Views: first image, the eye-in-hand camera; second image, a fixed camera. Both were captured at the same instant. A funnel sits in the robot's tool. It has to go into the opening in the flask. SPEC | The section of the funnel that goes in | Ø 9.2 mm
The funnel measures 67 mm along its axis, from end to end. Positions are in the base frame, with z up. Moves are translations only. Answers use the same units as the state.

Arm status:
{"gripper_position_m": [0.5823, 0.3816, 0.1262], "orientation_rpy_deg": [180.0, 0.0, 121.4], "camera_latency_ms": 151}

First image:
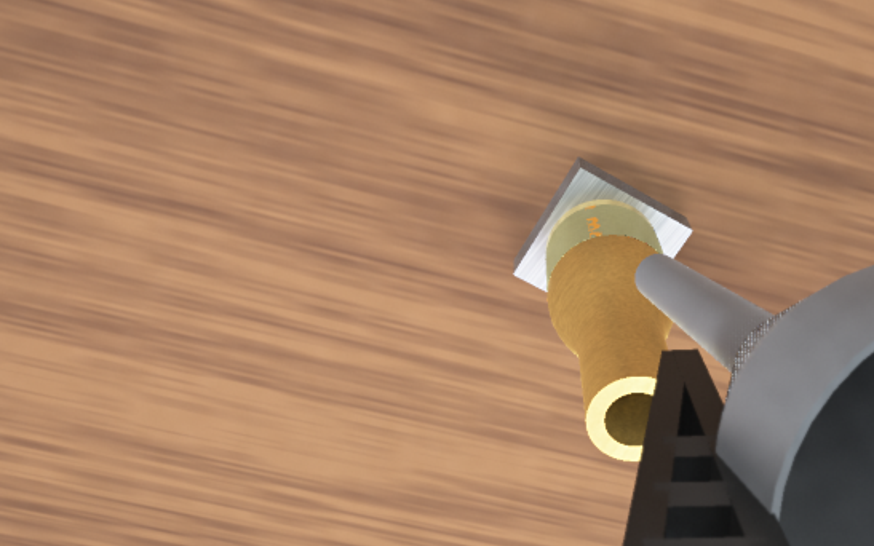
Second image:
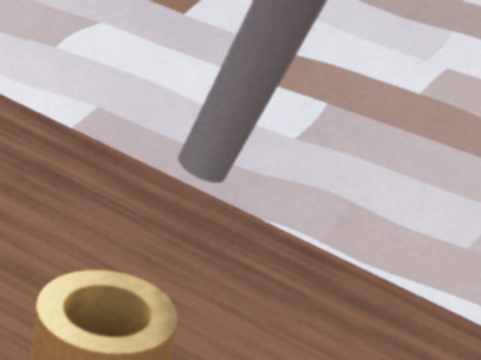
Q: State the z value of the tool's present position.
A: 0.1262 m
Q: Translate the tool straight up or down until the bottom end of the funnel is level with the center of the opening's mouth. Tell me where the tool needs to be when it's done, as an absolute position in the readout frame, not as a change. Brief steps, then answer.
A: Now at [0.5823, 0.3816, 0.1262]
Move by [0.0000, 0.0000, -0.0058]
x: 0.5823 + 0.0000 = 0.5823
y: 0.3816 + 0.0000 = 0.3816
z: 0.1262 - 0.0058 = 0.1204
So: [0.5823, 0.3816, 0.1204]
